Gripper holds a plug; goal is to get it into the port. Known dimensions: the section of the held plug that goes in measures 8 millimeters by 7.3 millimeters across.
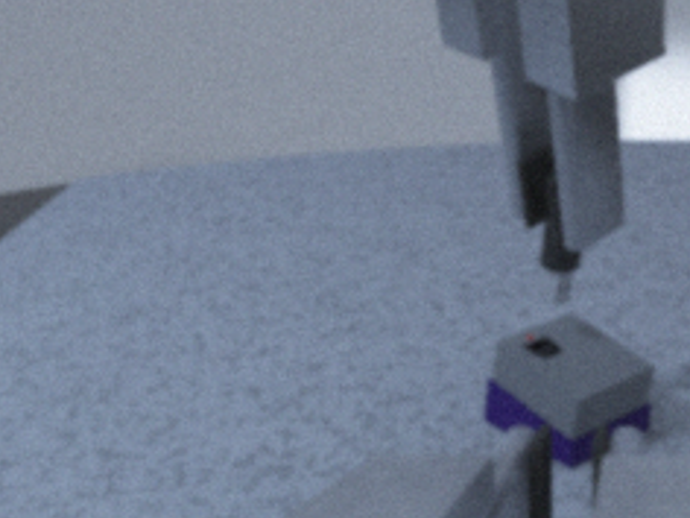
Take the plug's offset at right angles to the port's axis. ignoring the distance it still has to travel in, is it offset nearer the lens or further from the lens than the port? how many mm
further from the lens, 8.8 mm
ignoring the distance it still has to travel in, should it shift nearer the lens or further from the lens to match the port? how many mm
nearer the lens, 8.8 mm
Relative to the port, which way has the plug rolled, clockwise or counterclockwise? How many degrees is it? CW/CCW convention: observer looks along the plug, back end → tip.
Can't tell exactly from this view: probably between 45° clockwise and 4° counterclockwise. I'd look again from closer, or from another side.
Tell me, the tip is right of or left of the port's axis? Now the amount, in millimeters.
right, 1.1 mm
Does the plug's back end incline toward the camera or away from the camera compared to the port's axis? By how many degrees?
toward, 1°
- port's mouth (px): (544, 348)
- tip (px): (554, 299)
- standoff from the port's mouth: 12.7 mm
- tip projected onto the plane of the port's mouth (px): (549, 334)
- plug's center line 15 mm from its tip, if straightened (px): (561, 256)
